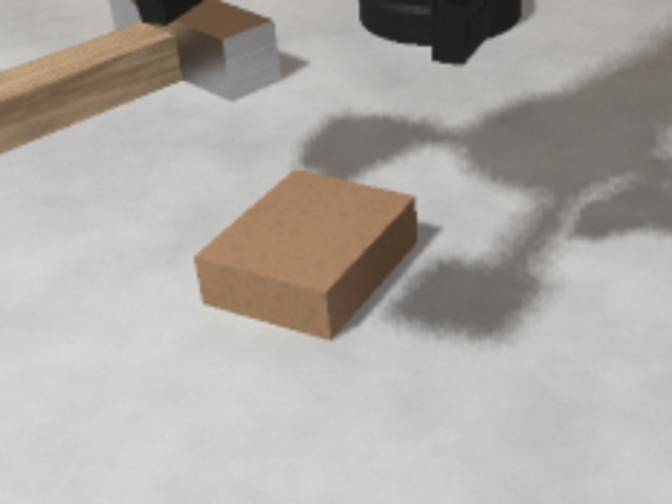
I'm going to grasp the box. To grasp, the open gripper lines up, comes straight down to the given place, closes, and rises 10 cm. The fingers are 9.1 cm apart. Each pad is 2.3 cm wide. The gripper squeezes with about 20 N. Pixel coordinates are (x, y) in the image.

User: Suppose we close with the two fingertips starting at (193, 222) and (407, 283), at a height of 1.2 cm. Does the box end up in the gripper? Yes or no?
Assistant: Yes
